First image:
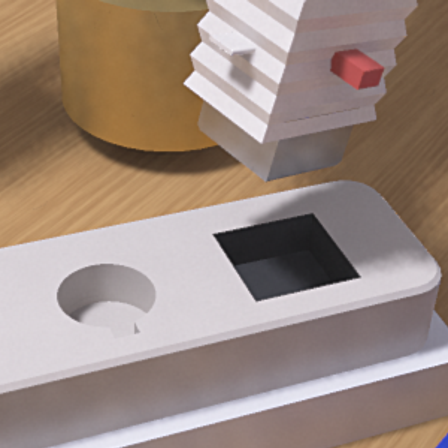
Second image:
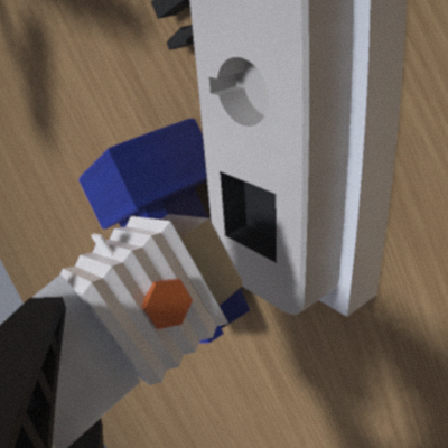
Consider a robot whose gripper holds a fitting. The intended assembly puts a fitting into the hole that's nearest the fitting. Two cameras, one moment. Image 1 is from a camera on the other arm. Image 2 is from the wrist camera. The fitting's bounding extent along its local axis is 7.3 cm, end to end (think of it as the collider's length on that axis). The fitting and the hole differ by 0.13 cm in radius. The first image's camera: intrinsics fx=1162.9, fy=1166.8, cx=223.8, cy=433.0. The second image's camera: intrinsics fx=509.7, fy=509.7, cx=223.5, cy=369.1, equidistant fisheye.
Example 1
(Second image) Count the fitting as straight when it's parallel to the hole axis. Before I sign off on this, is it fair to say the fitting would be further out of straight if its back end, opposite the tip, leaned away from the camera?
Yes
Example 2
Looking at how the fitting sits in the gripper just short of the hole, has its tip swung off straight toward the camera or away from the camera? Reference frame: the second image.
Its tip has swung 7.6° toward the camera.
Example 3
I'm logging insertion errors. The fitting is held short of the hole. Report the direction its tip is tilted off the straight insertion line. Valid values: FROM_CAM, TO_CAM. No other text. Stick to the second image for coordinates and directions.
TO_CAM
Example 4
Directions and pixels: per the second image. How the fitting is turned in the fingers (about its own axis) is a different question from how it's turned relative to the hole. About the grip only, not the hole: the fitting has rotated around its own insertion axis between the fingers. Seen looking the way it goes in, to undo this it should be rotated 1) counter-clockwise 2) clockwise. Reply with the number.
2
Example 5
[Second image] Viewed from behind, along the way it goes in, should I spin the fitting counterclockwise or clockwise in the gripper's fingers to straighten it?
clockwise
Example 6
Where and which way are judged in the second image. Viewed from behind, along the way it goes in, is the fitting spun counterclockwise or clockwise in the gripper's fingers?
counterclockwise
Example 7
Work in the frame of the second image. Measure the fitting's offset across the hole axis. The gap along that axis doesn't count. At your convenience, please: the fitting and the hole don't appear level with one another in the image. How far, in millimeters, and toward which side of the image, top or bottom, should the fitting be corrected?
Toward the top, 2.0 mm
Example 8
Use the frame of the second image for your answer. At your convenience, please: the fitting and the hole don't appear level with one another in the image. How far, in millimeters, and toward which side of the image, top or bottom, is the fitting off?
Toward the bottom, 2.0 mm
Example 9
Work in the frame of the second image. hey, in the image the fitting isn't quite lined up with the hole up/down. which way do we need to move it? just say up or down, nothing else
up
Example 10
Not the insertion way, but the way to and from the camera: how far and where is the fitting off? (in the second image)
6.2 mm too close to the camera
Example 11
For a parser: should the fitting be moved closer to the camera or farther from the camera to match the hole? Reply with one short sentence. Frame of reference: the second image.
It should be moved farther from the camera.
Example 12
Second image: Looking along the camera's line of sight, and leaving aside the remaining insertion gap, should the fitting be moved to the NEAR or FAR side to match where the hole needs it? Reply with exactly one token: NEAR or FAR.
FAR
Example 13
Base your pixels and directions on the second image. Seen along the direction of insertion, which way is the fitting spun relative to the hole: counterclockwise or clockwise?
It's spun counterclockwise.
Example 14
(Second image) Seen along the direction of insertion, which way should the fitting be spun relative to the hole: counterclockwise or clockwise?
It should be spun clockwise.
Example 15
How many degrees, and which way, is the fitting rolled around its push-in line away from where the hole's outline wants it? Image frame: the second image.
18.5° counterclockwise.
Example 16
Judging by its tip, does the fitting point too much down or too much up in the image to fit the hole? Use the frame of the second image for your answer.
up
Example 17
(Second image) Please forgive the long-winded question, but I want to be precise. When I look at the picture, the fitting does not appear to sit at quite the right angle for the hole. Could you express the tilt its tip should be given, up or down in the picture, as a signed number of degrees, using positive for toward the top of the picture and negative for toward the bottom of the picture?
-9.8°
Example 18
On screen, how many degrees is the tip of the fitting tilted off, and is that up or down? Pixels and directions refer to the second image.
9.8°, up
